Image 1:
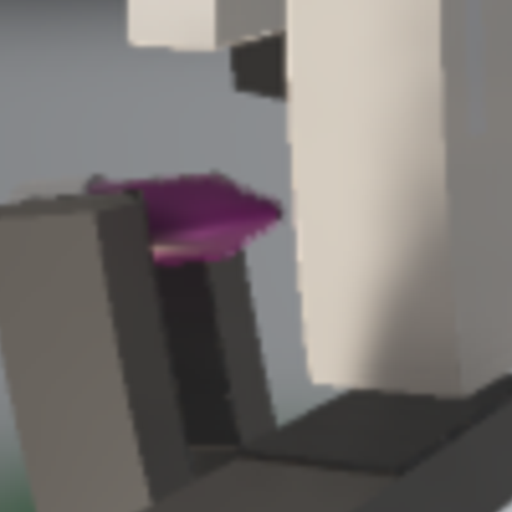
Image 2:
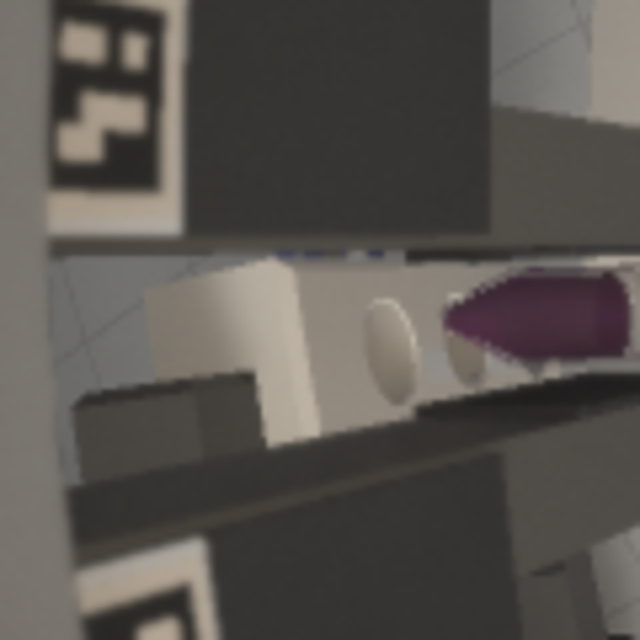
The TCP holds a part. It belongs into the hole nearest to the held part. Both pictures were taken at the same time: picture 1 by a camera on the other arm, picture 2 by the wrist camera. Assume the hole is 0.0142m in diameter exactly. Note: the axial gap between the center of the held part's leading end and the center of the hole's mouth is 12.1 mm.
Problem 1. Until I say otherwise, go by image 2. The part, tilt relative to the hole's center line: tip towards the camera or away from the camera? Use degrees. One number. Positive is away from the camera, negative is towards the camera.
+6
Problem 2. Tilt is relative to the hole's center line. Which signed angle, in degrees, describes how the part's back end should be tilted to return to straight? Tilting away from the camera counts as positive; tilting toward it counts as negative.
+6°
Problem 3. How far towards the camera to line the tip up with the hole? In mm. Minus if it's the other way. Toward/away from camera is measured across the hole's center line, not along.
-3.5
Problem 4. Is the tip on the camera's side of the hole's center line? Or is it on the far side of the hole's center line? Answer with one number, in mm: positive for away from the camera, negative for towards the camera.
-3.5
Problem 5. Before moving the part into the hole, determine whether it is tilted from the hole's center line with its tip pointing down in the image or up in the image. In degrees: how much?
Up, 8°
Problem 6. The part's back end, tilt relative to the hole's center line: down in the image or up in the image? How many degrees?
Down, 8°
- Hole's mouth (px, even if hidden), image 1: (334, 192)
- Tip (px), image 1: (280, 211)
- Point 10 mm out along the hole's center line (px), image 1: (279, 189)
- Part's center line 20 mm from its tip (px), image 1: (172, 220)
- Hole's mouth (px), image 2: (392, 351)
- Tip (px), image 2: (447, 318)
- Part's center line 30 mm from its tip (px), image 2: (632, 315)
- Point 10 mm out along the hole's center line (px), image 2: (449, 340)
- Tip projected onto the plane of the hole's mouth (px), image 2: (376, 332)
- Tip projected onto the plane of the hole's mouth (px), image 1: (346, 215)
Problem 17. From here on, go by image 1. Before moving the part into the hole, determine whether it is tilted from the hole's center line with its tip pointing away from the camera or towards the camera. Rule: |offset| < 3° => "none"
Away
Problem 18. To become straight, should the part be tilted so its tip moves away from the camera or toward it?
It should be tilted so its tip moves toward the camera.
